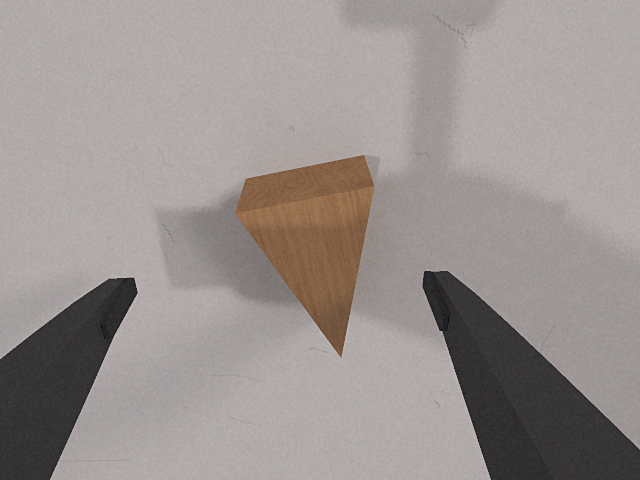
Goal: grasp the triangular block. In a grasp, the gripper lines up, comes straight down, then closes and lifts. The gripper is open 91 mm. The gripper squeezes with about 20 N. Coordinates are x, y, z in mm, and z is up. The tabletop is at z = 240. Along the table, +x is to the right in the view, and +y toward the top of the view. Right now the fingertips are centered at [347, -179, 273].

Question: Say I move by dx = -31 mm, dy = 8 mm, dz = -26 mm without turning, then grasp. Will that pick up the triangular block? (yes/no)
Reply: no

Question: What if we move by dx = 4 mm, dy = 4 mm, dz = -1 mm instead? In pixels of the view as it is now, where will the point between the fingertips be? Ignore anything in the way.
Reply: [291, 269]

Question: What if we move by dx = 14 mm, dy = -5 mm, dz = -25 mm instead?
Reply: [322, 255]

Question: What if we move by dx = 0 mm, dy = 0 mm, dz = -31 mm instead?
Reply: [283, 235]

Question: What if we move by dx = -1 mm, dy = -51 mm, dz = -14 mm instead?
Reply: [284, 368]

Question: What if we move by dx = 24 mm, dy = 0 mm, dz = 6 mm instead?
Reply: [358, 291]
